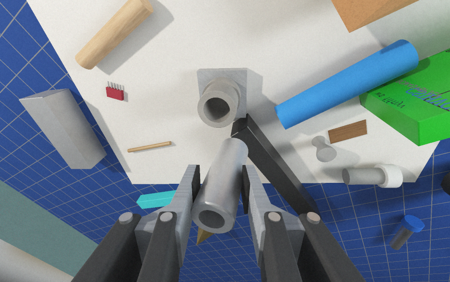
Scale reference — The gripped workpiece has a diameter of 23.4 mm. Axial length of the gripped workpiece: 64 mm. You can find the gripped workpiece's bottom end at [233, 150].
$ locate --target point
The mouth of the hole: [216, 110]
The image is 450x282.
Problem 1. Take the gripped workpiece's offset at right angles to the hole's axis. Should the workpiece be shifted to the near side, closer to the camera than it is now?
Yes
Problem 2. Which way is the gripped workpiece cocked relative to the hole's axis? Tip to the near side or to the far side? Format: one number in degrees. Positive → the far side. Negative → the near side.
1
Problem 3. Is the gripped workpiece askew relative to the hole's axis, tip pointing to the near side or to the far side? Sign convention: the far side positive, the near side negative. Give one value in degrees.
1
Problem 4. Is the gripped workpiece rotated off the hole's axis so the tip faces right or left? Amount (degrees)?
6° right
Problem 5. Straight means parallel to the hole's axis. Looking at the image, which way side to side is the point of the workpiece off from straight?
Right
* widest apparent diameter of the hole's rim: 27 px
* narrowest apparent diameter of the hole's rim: 24 px
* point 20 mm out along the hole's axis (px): [212, 120]
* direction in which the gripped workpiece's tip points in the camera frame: [0.22, -0.49, 0.84]
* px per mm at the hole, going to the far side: 1.0
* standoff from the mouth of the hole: 27.5 mm
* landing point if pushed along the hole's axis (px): [236, 133]
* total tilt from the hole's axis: 6°
